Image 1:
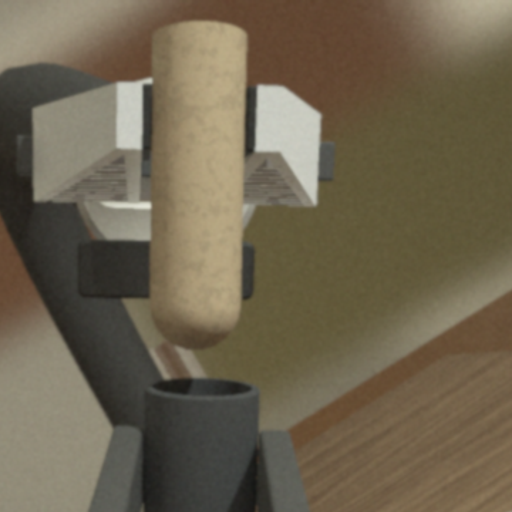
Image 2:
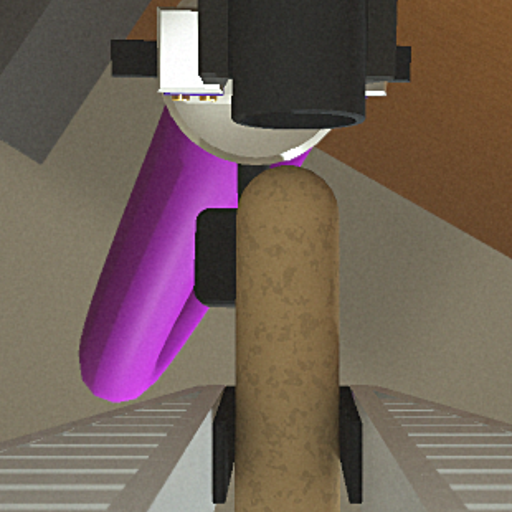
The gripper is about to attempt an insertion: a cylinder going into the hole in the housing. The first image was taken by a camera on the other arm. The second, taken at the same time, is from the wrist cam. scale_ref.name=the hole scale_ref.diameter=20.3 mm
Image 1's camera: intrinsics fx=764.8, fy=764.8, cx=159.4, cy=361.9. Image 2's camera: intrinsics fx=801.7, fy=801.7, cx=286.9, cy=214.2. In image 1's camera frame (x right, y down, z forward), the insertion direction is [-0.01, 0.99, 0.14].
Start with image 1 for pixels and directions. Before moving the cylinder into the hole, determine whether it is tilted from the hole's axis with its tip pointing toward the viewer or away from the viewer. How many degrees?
2 degrees toward
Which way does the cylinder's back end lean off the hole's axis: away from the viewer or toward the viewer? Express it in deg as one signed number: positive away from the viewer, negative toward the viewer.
2
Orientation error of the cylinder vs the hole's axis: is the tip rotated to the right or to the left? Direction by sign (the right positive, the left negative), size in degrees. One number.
0
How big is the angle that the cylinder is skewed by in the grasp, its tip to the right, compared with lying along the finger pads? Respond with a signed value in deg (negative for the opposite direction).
0
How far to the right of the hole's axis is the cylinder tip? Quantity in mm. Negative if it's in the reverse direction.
-1.7
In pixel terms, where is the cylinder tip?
(194, 349)
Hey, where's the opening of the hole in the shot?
(202, 386)
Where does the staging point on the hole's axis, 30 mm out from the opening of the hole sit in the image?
(205, 236)
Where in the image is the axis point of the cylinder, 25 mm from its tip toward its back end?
(196, 222)
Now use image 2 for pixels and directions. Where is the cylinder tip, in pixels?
(288, 166)
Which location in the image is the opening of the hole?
(298, 121)
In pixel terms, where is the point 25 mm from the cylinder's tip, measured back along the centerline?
(287, 309)
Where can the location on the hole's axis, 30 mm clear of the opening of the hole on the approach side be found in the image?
(298, 293)
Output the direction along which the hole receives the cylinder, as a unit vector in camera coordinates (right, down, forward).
[0.00, -1.00, 0.02]
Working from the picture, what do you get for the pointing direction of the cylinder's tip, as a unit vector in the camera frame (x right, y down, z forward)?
[0.00, -1.00, 0.06]
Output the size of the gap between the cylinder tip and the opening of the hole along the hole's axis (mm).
7.8
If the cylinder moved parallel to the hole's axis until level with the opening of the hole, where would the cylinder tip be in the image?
(288, 122)
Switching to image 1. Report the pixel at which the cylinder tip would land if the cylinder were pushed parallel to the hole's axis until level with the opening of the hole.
(193, 387)
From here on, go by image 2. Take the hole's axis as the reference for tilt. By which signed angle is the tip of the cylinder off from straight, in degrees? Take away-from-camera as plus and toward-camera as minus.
+2°
